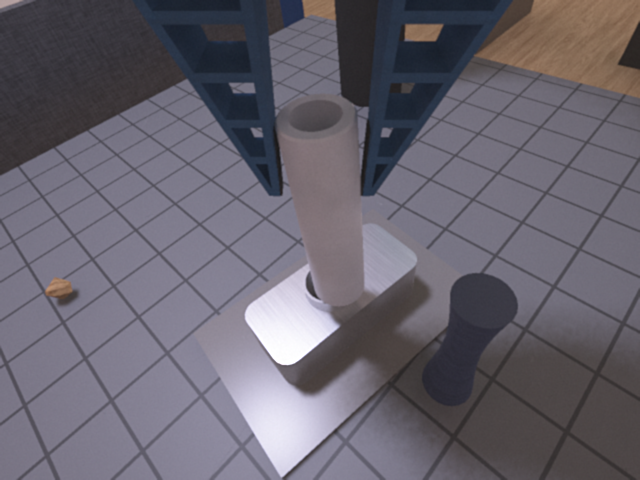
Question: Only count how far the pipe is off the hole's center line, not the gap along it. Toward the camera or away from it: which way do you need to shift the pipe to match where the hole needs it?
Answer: Away
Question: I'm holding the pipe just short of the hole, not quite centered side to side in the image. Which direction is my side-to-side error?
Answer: Rightward.
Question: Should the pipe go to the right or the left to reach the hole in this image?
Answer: The left
